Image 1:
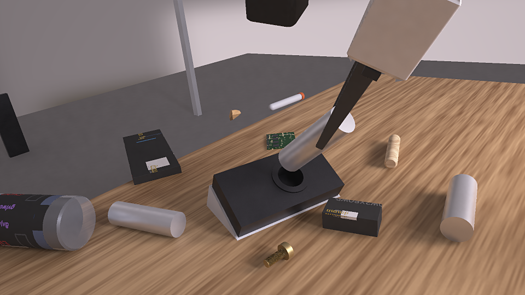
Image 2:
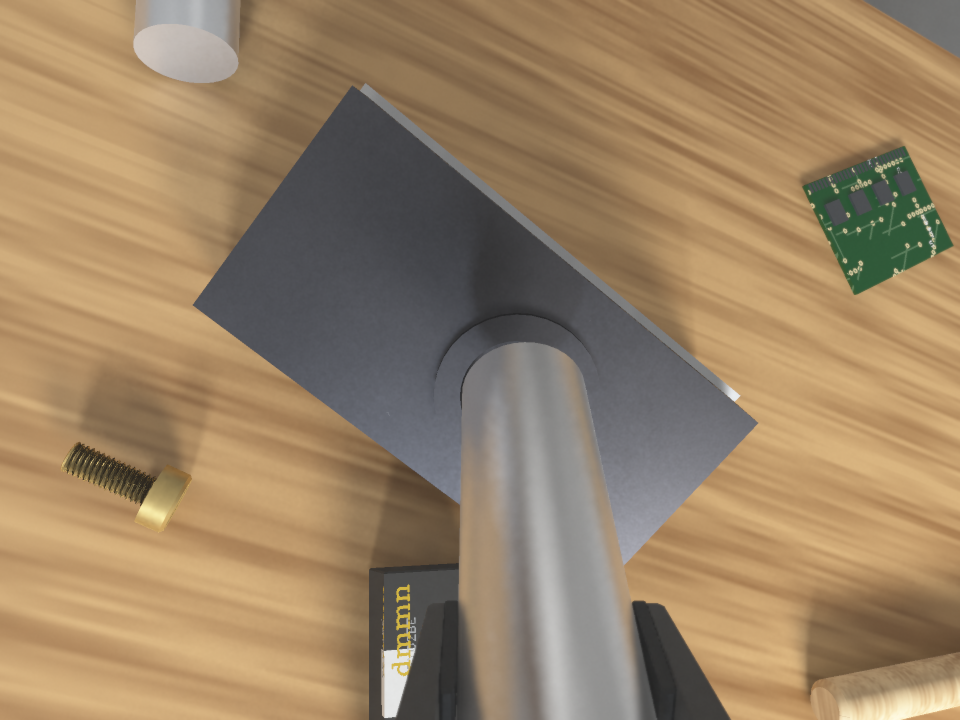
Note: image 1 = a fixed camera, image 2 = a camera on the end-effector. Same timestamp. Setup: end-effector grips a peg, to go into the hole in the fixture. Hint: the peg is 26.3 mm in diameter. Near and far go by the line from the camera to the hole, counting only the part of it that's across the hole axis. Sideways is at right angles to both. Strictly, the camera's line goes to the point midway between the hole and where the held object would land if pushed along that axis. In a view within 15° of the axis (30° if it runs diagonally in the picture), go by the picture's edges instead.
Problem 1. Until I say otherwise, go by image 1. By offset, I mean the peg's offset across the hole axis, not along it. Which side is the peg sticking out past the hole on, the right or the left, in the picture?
left

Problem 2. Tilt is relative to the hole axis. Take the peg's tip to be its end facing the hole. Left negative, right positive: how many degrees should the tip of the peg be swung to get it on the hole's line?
21°
